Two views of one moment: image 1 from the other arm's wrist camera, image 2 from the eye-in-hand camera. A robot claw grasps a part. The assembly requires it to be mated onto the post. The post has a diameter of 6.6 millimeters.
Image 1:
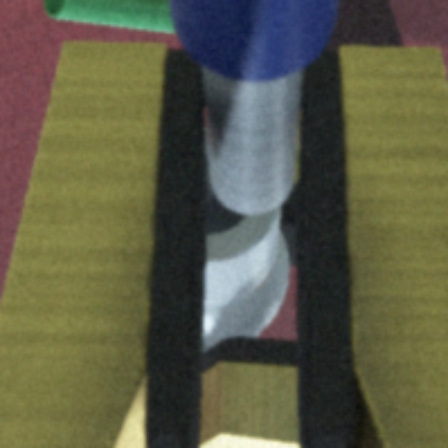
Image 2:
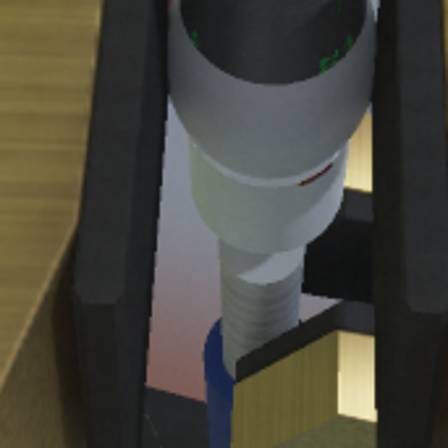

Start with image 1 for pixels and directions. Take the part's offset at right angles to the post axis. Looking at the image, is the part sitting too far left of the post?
Yes
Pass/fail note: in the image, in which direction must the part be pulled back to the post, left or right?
Right
